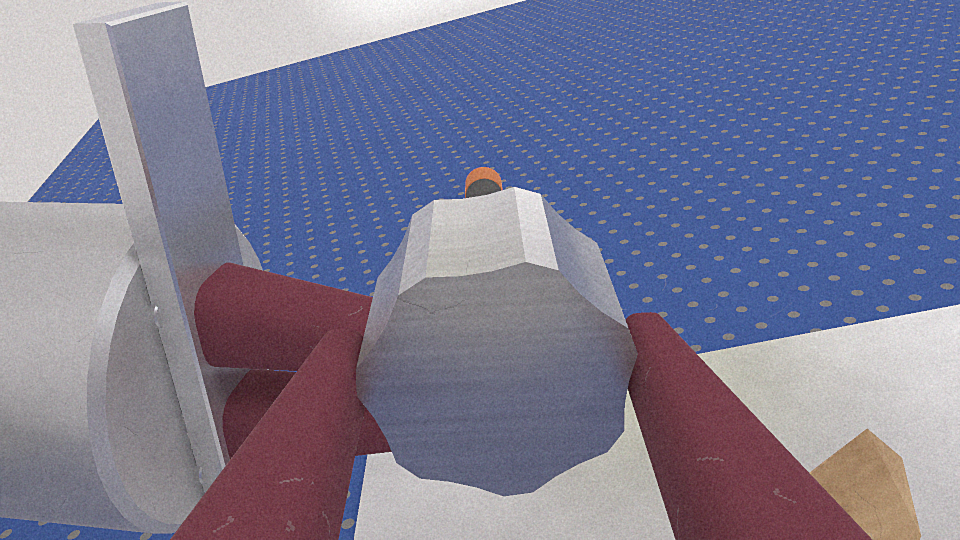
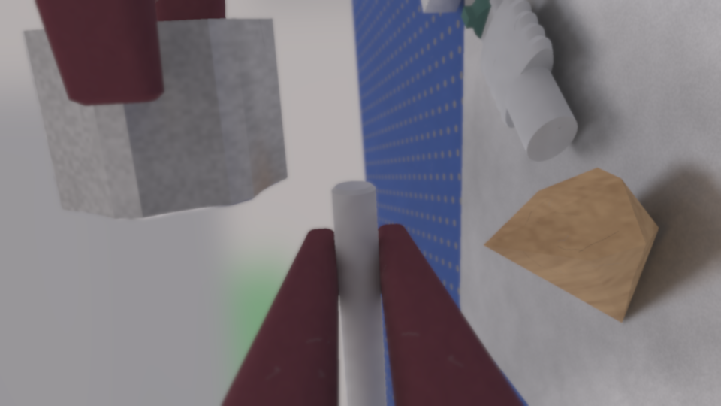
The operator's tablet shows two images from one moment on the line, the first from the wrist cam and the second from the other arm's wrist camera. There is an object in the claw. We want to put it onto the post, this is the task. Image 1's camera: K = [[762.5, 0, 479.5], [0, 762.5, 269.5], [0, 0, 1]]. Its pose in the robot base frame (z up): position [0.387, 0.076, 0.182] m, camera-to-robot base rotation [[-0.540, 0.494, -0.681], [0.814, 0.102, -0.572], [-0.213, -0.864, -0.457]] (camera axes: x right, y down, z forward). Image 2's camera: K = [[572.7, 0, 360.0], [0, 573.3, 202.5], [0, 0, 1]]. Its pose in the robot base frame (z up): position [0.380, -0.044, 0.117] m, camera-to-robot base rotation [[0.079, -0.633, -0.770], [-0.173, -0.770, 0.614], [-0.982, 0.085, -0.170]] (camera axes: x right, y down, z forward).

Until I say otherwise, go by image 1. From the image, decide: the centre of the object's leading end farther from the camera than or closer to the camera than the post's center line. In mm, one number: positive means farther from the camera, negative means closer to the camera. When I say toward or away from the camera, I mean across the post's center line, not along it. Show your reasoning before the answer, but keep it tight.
Image 1: leading end at [492, 293], post at [495, 433]
Image 2: leading end at [179, 185], post at [353, 185]
Let g be the gap along the axis, d the offset away from image 1's camera, and s the offset to the right in image 1
s ≈ 0.6 mm
In image 1 it looks -19.6 mm out along the axis: 0.62 g + 0.78 d = -19.6
In image 2 it looks 1.5 mm out along the axis: 0.97 g + 0.26 s = 1.5
Solving: g = 1.4 mm, d = -26.2 mm
Answer: -26.2
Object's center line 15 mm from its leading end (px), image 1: [495, 349]
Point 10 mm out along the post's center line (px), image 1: [498, 476]
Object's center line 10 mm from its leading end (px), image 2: [169, 119]
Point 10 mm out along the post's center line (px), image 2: [349, 119]
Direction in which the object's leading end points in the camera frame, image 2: [0.06, 0.96, 0.29]
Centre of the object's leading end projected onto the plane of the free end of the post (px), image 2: [181, 194]
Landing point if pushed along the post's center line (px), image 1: [492, 288]
